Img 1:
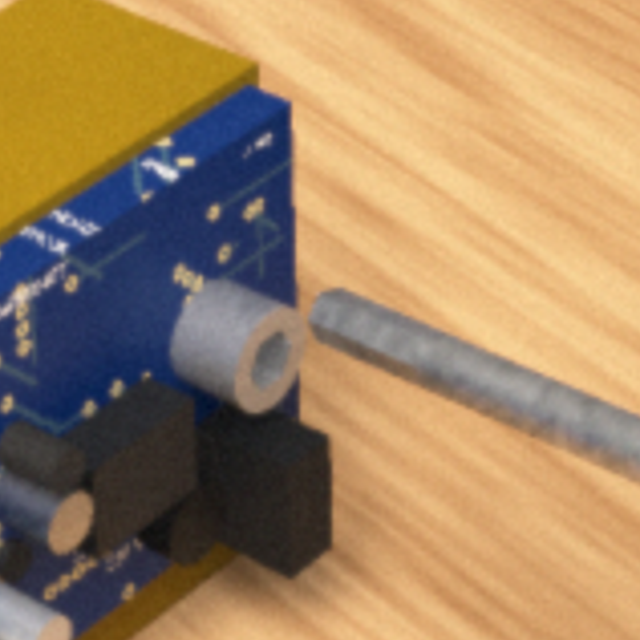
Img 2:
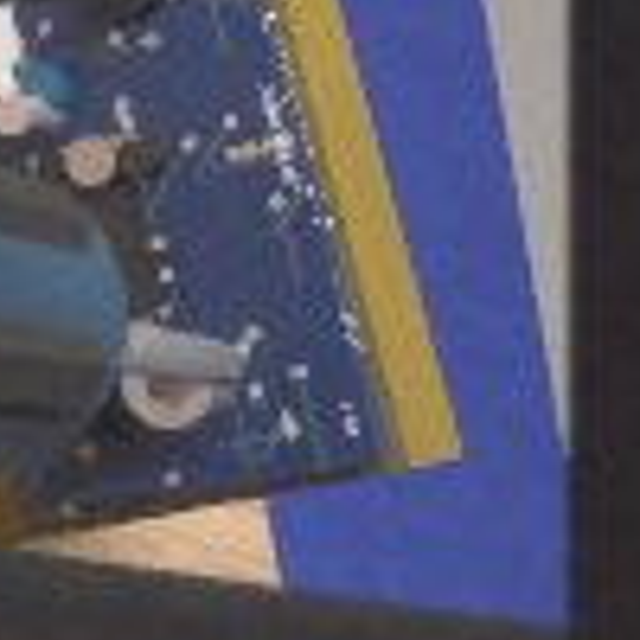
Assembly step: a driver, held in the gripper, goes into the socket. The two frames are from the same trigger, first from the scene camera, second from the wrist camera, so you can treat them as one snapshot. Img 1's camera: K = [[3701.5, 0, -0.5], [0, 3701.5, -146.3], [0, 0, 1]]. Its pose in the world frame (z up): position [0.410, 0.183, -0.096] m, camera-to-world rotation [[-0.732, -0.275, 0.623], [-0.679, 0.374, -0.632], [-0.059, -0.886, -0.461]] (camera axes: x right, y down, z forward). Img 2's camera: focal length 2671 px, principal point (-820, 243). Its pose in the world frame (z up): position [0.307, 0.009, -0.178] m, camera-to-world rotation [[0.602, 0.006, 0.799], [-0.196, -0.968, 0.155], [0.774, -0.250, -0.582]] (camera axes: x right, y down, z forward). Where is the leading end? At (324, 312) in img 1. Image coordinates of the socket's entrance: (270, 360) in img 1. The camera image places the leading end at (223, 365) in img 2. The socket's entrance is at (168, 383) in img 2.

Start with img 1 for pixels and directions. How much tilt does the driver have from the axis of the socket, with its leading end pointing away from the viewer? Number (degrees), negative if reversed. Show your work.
Leading end at (324, 312)
20 mm back along its center line: (550, 411)
If it were straight, that would be at (562, 418)
The difference has a component of 12.4 px toward the viewer
At about 7.11 px/mm, that's 12.4 / 7.11 = 1.7 mm
Its rear end leans asin(1.7 / 20) = 5° that way, so its leading end points away from the viewer
Answer: 5
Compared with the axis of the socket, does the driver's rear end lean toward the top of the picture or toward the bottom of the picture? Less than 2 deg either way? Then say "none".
none
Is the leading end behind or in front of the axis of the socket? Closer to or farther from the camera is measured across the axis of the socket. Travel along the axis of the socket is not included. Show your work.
Img 1: leading end at (324, 312), socket at (270, 360)
Img 2: leading end at (223, 365), socket at (168, 383)
Let g be the gap along the axis, d the offset away from img 1's camera, and s the offset downward in img 1
s ≈ -4.6 mm
In img 1 it looks 2.0 mm out along the axis: 0.85 g + 0.53 d + 0.01 s = 2.0
In img 2 it looks -0.9 mm across the axis (down is positive): 0.8 d - 0.59 s = -0.9
Solving: g = 5.2 mm, d = -4.5 mm
Answer: In front
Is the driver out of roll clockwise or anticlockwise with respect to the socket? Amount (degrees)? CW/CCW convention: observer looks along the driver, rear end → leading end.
Unclear from this view: somewhere between 22 deg clockwise and 9 deg anticlockwise. A closer look or another angle would help.
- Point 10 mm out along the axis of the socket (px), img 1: (382, 412)
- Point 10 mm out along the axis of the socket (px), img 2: (132, 387)
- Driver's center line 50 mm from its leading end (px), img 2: (53, 336)
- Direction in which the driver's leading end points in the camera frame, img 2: [0.56, 0.08, 0.82]
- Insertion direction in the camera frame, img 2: [0.60, 0.01, 0.80]
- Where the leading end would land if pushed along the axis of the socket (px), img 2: (240, 364)
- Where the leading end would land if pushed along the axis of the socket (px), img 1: (266, 286)
